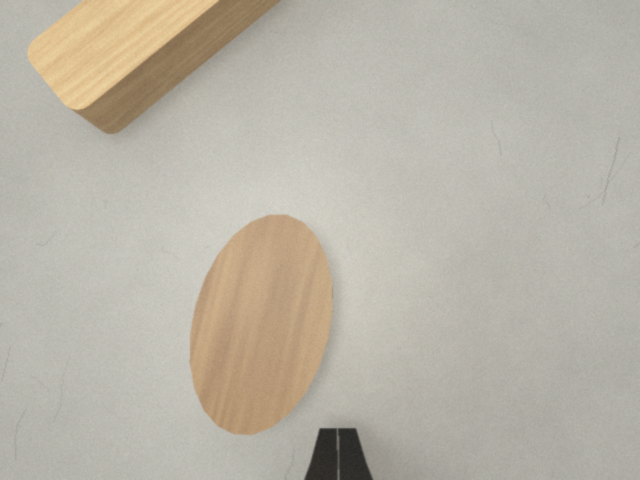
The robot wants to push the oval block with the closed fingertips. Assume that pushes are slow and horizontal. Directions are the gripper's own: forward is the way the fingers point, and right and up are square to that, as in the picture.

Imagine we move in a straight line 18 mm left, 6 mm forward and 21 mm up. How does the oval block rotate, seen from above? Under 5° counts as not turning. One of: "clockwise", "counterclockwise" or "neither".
clockwise
